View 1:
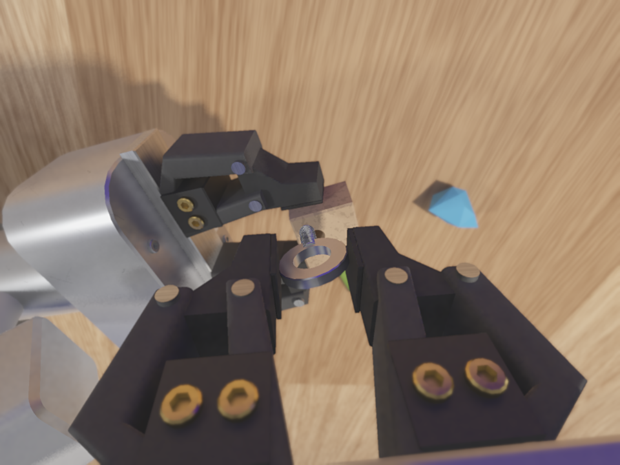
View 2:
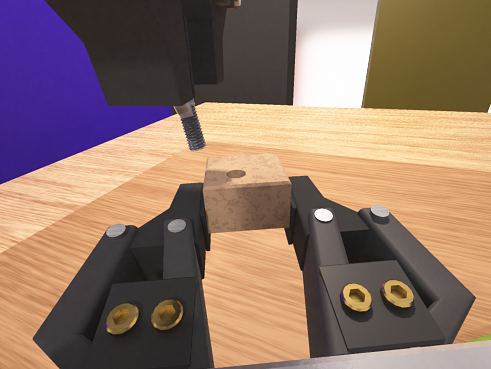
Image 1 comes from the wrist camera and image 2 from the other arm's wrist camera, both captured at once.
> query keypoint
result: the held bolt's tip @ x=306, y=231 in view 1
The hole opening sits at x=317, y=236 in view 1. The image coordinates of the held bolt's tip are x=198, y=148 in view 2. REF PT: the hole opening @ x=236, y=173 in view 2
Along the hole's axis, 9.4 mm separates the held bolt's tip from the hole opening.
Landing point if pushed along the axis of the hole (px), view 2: x=201, y=178
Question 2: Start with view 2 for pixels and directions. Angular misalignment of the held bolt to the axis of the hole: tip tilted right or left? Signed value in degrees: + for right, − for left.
+9.5
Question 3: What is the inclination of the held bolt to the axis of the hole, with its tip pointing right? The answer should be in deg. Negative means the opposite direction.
+9.5
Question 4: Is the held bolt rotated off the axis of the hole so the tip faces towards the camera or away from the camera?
Towards
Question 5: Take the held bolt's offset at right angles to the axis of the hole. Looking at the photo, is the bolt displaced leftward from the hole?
Yes
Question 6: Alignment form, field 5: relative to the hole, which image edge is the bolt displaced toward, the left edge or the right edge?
Left edge
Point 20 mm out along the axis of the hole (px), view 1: x=323, y=275
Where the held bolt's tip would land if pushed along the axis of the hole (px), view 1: x=304, y=215
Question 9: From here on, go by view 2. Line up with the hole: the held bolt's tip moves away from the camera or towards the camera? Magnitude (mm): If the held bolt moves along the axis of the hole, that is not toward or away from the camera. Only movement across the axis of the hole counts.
1 mm away
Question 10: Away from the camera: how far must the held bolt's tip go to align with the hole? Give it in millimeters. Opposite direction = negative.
+1
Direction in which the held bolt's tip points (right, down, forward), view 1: [-0.11, -0.44, 0.89]
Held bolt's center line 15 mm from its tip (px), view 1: x=312, y=255
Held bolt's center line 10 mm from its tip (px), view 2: x=187, y=112
